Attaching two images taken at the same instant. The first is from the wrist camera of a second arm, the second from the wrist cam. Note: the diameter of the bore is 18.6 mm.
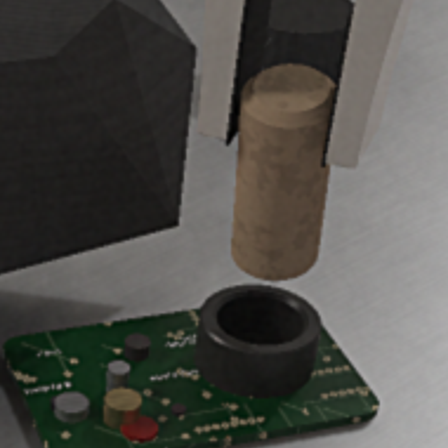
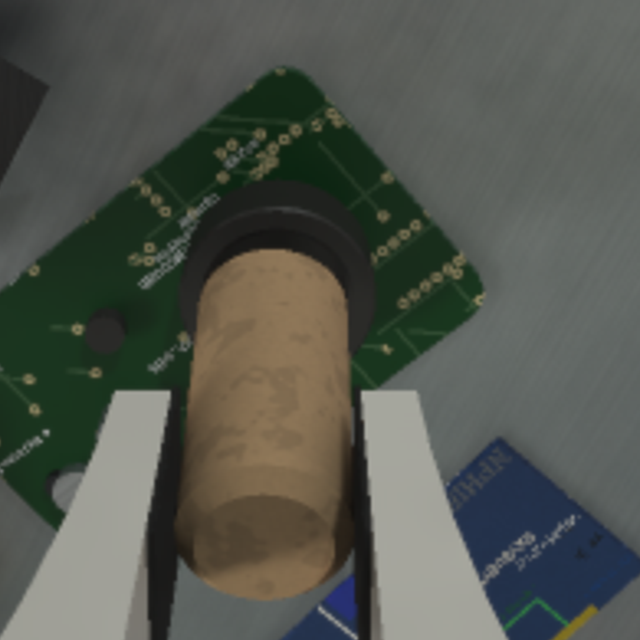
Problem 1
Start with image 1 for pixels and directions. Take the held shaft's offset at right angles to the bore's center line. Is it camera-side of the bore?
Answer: No.
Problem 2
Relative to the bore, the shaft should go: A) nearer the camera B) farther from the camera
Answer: A
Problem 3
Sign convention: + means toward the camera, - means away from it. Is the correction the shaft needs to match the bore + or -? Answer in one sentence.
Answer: The correction is +.
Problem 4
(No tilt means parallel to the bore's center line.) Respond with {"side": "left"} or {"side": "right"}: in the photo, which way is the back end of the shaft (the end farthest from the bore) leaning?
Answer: {"side": "left"}
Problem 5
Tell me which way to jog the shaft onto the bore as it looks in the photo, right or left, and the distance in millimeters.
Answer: Left, 1 millimeter
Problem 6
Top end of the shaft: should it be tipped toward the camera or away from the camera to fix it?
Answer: away
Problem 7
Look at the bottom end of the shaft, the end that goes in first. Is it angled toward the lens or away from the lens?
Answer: away
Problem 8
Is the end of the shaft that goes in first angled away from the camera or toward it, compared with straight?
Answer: away
